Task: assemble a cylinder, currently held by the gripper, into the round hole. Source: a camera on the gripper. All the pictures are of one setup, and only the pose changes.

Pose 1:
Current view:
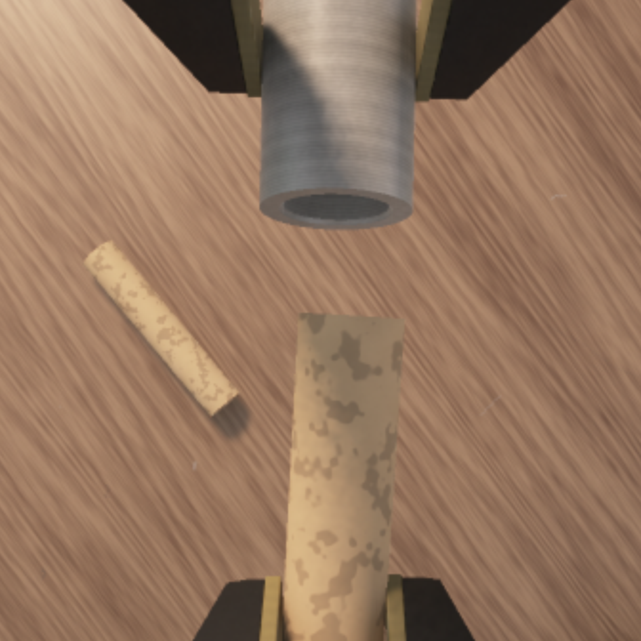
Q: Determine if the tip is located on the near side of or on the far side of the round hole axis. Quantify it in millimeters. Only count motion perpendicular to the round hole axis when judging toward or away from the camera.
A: near side, 4.8 mm
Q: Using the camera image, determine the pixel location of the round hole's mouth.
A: (336, 210)
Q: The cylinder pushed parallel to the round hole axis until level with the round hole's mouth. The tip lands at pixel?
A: (353, 200)

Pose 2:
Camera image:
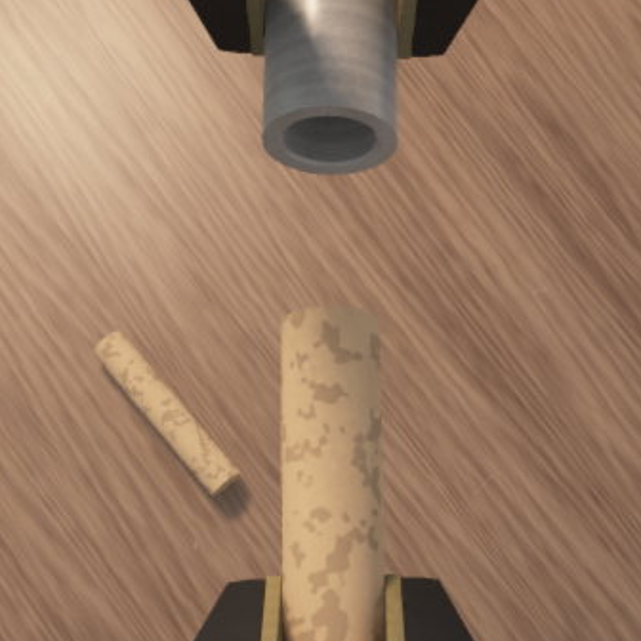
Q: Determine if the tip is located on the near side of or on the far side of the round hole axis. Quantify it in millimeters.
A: near side, 6.2 mm
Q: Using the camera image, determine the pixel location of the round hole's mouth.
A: (329, 142)
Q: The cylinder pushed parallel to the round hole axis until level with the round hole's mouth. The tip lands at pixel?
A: (333, 120)

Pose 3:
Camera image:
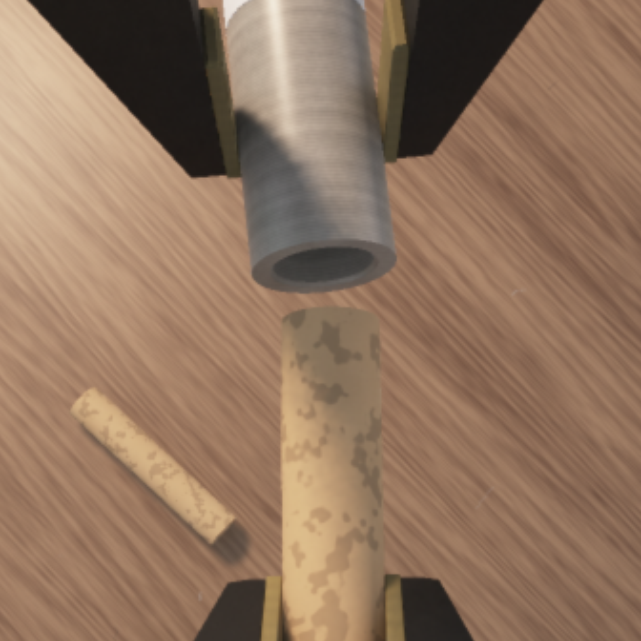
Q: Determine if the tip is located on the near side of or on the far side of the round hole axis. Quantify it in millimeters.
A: far side, 0.2 mm
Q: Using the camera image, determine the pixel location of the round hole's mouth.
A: (324, 268)
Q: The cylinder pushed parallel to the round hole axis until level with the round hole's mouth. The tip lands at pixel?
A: (324, 268)

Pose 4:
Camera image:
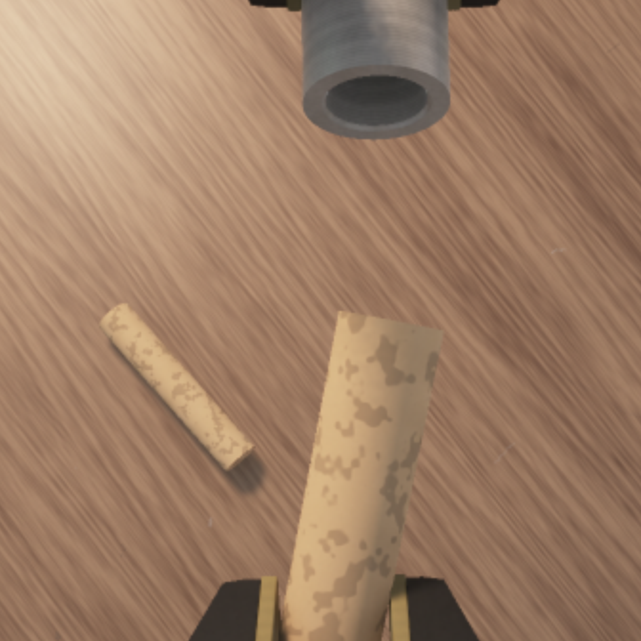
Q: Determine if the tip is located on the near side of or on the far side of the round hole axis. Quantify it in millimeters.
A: near side, 5.2 mm
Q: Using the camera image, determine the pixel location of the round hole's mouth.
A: (376, 104)
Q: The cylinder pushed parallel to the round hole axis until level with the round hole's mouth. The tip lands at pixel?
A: (386, 84)

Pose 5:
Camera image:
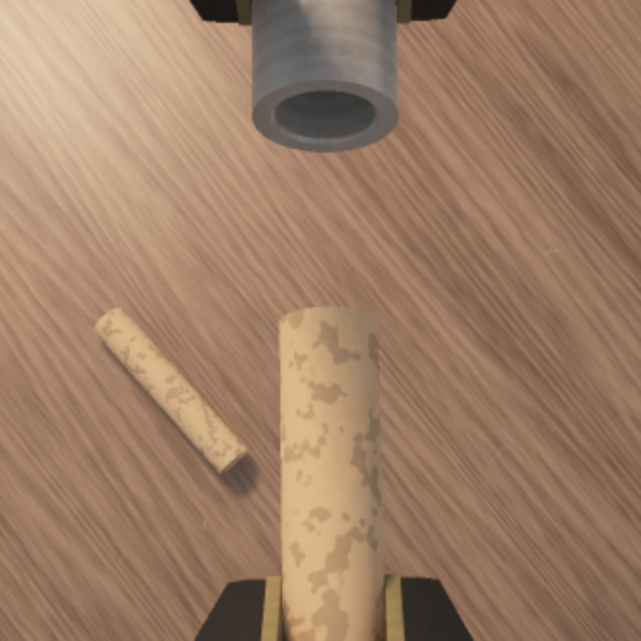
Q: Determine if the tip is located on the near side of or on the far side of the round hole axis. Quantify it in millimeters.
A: far side, 4.3 mm
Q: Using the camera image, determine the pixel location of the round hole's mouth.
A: (325, 118)
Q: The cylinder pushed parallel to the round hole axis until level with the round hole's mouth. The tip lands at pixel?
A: (326, 133)

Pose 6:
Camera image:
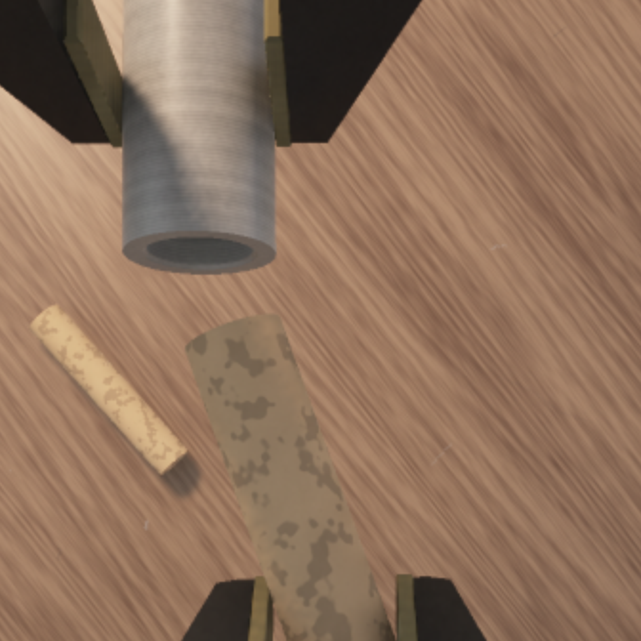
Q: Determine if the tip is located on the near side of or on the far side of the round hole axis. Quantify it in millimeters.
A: far side, 1.9 mm
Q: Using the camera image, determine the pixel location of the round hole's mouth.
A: (200, 254)
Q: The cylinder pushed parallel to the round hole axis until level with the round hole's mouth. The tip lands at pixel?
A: (232, 259)

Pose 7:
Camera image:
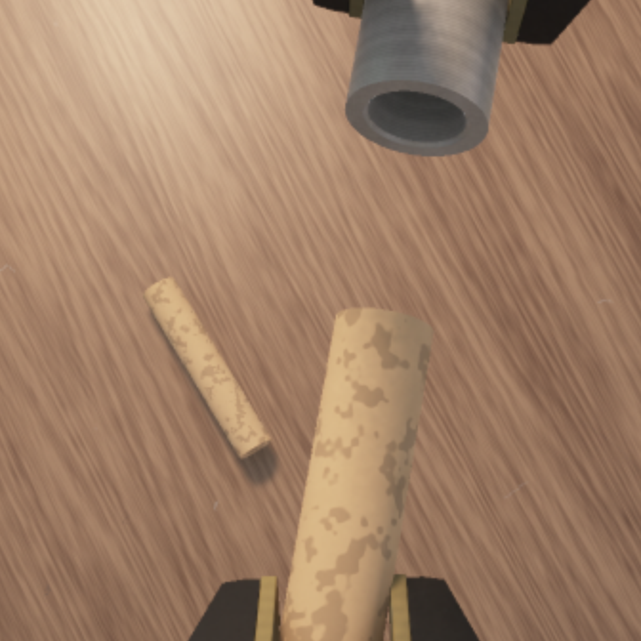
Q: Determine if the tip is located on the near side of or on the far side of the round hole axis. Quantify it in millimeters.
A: far side, 2.0 mm
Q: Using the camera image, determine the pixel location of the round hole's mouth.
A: (416, 120)
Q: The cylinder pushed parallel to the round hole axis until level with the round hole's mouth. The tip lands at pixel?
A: (418, 128)

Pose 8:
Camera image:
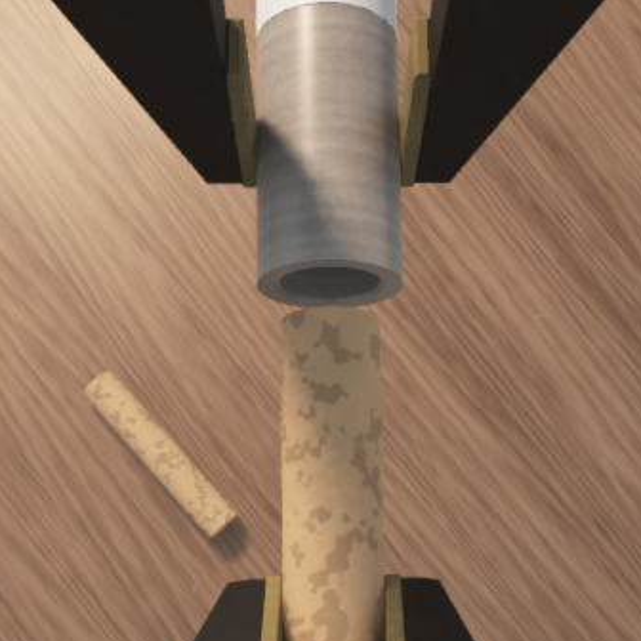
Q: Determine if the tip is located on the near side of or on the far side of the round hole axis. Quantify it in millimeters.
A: 0.0 mm
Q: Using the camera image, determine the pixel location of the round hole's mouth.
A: (329, 286)
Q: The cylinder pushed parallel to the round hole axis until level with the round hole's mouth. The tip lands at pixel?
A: (329, 286)
